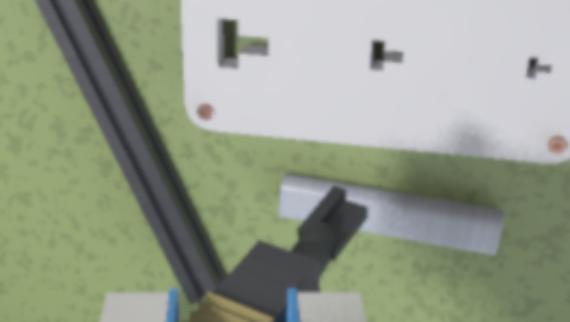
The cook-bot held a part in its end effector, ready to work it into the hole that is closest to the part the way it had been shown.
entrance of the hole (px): [386, 56]
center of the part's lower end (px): [351, 205]
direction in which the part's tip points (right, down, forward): [0.53, -0.53, 0.66]
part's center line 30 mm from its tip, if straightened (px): [327, 312]
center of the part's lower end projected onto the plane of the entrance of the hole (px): [386, 50]
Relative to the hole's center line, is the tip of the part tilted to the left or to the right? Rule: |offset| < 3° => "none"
right
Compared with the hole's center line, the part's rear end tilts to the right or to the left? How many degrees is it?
left, 18.0°
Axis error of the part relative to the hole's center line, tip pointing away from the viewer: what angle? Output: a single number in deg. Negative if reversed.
-10.7
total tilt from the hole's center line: 20.9°
